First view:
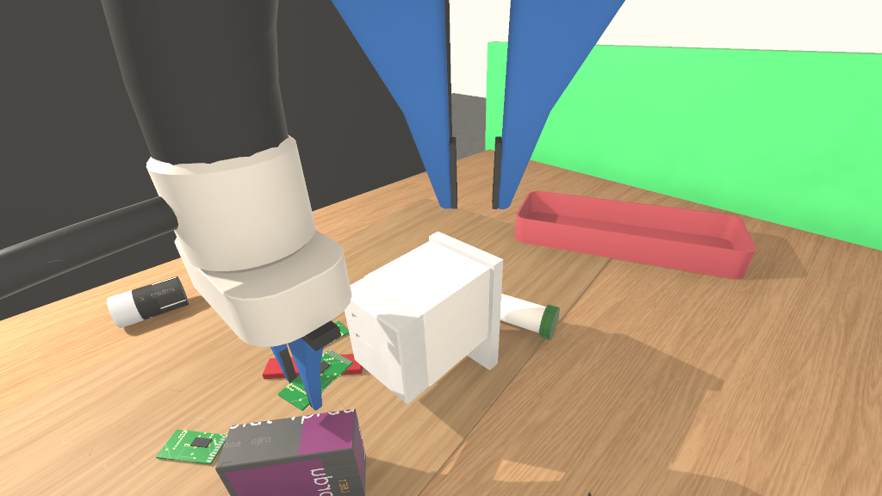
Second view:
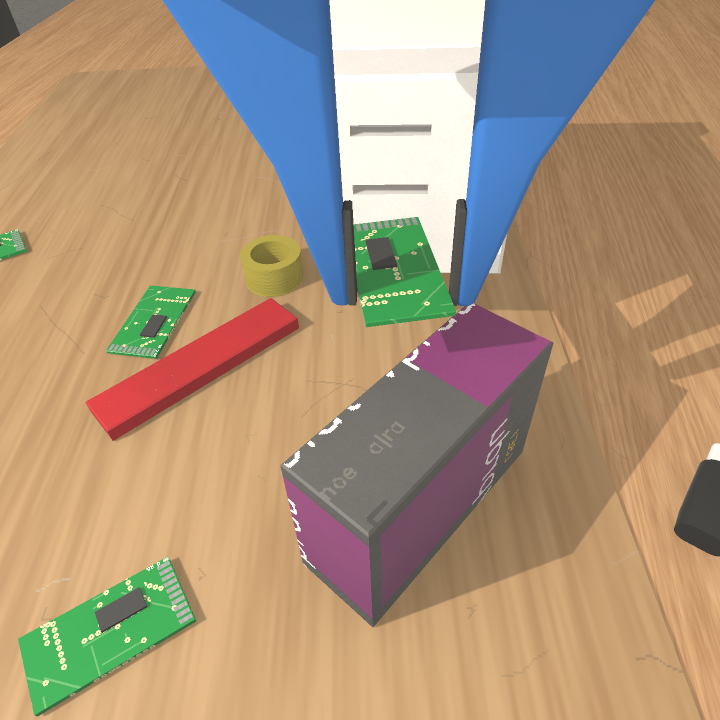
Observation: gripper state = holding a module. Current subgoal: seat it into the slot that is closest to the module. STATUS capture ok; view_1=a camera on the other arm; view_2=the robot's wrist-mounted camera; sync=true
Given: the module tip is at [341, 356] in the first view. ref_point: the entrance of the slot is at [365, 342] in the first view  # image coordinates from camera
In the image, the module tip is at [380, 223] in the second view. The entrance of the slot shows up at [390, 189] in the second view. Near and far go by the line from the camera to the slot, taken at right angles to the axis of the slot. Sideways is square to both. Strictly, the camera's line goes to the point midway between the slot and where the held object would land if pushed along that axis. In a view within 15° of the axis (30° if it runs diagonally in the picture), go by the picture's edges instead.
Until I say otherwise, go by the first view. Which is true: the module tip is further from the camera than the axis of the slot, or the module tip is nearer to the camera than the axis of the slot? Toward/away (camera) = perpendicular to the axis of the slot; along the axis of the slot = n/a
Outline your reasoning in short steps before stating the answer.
The first view: tip at [341, 356], slot at [365, 342]
The second view: tip at [380, 223], slot at [390, 189]
Let g be the gap along the axis, d the offset away from the first view's camera, and s the offset downward in the first view
s ≈ -1.5 mm
In the first view it looks 17.8 mm out along the axis: 0.93 g + 0.37 d = 17.8
In the second view it looks -2.2 mm across the axis (right is positive): -0.66 d + 0.75 s = -2.2
Solving: g = 18.5 mm, d = 1.6 mm
Answer: Further
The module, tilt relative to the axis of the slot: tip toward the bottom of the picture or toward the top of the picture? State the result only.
Up
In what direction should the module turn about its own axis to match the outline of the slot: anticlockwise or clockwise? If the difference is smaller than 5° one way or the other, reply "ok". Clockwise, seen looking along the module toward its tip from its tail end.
ok
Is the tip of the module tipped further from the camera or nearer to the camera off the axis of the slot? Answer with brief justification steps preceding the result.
If it were straight, the module would be seen about 72° from end-on
It's seen about 64° from end-on
Its tail end leans 72 - 64 = 8° nearer to the camera, so its tip points further from the camera
Answer: Further
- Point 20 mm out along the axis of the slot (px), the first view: [341, 358]
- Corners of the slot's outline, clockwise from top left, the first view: [355, 332], [376, 349], [376, 352], [356, 336]
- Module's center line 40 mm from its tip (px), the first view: [292, 399]
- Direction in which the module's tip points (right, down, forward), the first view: [0.53, -0.44, 0.72]
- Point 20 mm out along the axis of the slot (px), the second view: [388, 225]
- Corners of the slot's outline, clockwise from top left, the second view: [352, 184], [428, 184], [427, 194], [352, 194]
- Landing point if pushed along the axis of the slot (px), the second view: [383, 189]
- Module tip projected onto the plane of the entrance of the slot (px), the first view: [363, 341]
